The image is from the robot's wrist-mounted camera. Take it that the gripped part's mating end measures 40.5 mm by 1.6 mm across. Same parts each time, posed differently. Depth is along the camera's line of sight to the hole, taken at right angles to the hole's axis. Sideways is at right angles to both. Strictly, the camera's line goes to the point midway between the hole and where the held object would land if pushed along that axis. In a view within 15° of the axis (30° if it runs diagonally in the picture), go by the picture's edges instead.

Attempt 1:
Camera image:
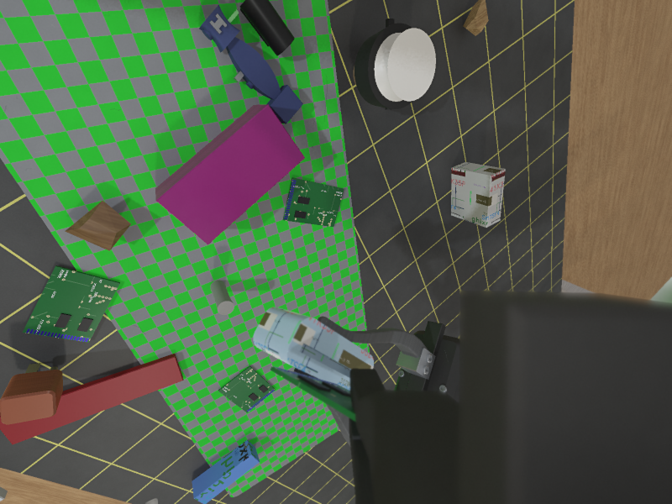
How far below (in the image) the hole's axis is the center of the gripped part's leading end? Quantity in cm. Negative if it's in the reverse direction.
1.0
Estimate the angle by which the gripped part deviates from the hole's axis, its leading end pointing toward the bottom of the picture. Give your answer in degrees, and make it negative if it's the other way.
-1
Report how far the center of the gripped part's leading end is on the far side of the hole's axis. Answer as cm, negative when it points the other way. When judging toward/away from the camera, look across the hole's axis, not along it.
-1.5
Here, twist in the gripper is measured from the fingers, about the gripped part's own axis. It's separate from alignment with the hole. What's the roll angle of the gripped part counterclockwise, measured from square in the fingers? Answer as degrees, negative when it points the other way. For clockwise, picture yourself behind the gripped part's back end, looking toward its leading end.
-26
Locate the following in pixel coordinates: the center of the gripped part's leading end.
[306, 377]
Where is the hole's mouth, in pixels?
[331, 363]
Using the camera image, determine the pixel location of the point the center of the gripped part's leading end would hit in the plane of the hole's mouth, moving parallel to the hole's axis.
[301, 374]
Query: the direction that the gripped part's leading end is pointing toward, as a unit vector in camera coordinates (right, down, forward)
[-0.70, -0.06, 0.71]

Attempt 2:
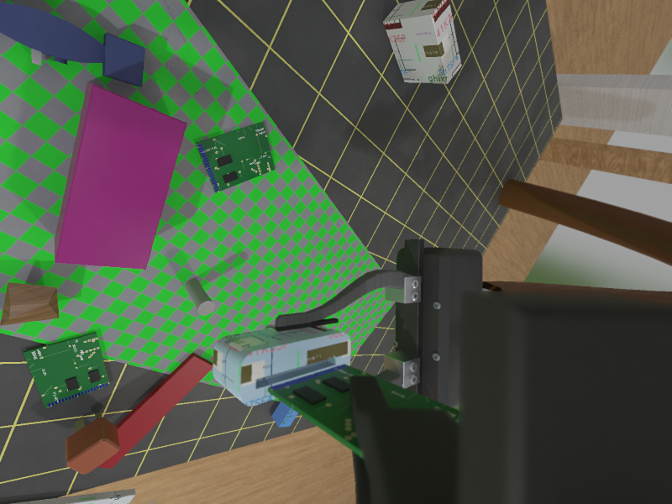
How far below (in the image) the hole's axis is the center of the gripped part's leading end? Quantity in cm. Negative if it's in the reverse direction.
0.0
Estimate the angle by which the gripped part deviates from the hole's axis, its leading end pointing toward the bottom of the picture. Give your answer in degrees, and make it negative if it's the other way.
0
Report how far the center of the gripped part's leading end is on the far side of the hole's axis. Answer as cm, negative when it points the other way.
0.0
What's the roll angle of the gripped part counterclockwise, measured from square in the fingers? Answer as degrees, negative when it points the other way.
0
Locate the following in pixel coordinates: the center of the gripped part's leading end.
[309, 376]
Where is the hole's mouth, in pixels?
[300, 371]
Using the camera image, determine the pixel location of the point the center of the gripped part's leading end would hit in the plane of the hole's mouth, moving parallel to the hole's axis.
[300, 371]
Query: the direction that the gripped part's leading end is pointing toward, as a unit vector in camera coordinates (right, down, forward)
[-0.66, 0.00, 0.75]
